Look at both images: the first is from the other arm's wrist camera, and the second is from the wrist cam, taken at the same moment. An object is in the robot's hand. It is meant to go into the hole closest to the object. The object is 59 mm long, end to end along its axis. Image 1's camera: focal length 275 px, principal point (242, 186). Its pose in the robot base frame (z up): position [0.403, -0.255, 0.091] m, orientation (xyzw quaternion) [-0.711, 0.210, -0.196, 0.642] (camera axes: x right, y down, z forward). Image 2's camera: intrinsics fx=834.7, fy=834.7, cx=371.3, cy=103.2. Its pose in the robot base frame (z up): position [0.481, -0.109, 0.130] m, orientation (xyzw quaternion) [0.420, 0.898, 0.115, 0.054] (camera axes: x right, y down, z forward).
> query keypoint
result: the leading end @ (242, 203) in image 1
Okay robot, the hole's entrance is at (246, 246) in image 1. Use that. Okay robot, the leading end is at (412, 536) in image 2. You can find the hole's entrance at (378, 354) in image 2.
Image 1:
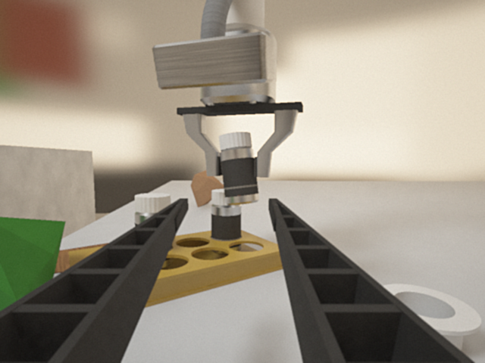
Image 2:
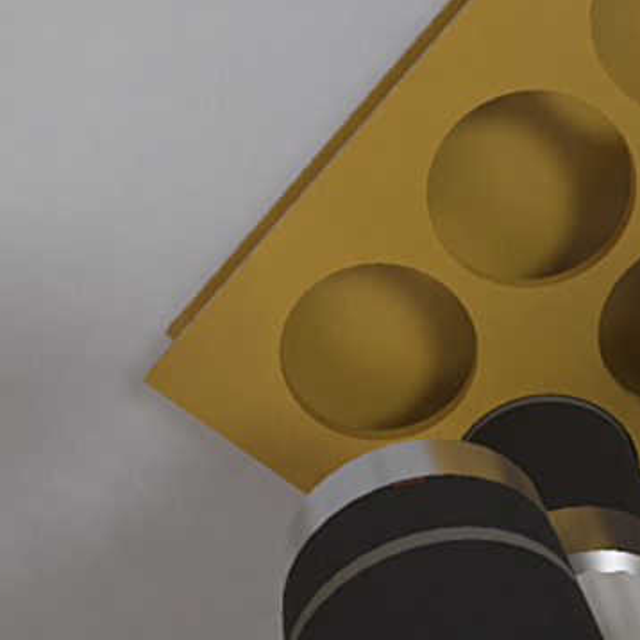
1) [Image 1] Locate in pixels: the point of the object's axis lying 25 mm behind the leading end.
(239, 174)
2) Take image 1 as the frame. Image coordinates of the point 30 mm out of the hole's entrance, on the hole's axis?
(246, 211)
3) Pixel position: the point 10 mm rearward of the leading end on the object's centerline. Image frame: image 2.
(432, 617)
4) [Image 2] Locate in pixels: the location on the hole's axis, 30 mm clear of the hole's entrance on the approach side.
(381, 492)
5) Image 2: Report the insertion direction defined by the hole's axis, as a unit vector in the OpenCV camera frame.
[0.00, -0.25, 0.97]
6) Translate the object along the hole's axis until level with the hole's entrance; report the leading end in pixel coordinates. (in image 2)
(401, 353)
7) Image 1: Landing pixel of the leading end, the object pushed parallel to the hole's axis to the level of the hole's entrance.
(242, 245)
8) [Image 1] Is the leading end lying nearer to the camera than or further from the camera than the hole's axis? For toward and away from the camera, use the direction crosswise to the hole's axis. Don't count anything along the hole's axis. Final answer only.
Further
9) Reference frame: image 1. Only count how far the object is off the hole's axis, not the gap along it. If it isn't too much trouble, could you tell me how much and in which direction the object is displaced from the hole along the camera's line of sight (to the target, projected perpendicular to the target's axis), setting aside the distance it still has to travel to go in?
1 mm away from the camera
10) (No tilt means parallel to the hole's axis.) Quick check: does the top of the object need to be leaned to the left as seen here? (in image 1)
No.
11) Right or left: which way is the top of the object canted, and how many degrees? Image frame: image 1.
Left, 7.2 degrees
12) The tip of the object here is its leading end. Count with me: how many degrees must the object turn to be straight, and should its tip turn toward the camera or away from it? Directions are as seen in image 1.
5.7 degrees, away from the camera.
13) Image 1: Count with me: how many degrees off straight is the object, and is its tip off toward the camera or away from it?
5.7 degrees, toward the camera.
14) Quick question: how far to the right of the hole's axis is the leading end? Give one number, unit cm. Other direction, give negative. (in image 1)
-0.3
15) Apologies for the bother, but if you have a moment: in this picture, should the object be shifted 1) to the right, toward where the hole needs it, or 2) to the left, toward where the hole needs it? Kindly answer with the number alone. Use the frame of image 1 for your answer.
1
